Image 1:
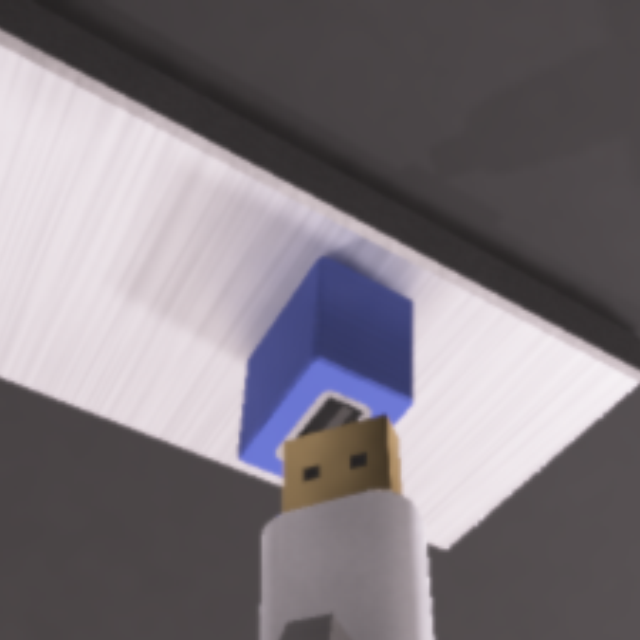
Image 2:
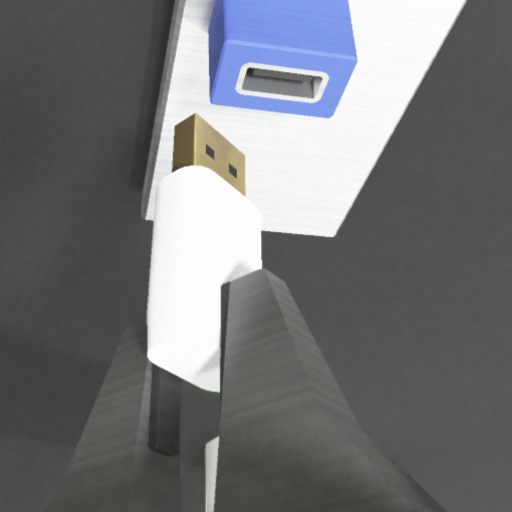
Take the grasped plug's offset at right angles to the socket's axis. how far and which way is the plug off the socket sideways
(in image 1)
2 mm right
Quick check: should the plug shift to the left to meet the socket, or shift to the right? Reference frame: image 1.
It should shift to the left.
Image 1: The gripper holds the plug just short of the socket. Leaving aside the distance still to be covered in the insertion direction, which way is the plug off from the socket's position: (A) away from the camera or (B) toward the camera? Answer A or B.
B
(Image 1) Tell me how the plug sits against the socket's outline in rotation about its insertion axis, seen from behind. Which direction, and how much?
Clockwise, 39 degrees
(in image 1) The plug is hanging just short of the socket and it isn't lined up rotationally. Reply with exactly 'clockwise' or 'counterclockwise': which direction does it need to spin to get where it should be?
counterclockwise
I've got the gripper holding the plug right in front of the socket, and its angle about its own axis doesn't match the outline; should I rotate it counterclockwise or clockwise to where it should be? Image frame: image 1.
Rotate it 39° counterclockwise.
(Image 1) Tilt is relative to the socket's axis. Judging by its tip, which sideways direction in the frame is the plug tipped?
Left
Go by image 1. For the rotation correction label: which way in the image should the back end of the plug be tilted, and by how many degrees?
Left, 3°
